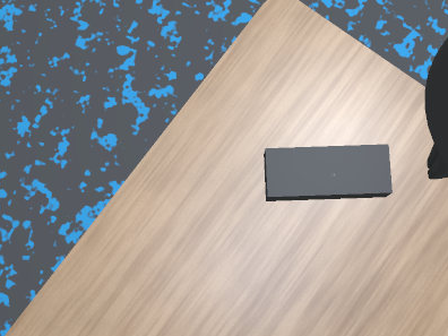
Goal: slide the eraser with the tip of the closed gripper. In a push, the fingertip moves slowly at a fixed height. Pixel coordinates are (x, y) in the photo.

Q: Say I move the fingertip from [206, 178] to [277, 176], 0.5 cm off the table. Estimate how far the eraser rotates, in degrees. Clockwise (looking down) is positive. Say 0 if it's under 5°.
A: 0
